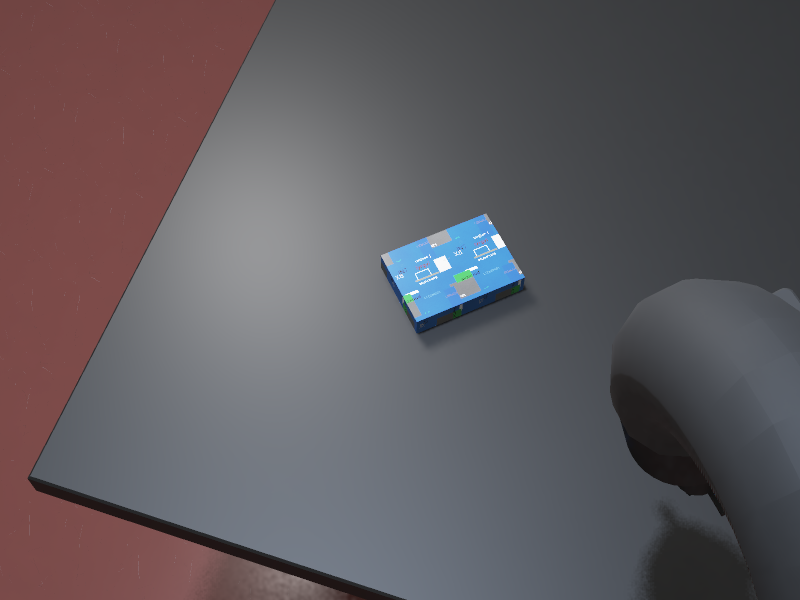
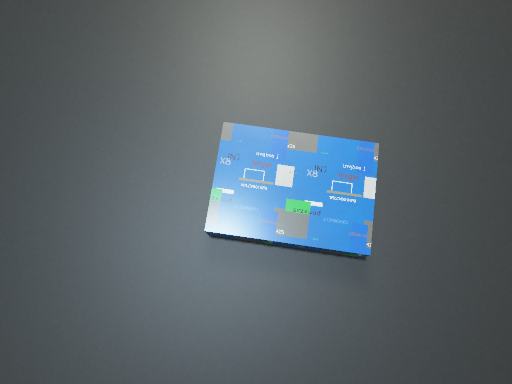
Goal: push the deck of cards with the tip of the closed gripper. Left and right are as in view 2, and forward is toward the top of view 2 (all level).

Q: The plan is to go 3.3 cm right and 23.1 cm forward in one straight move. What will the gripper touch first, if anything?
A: Nothing
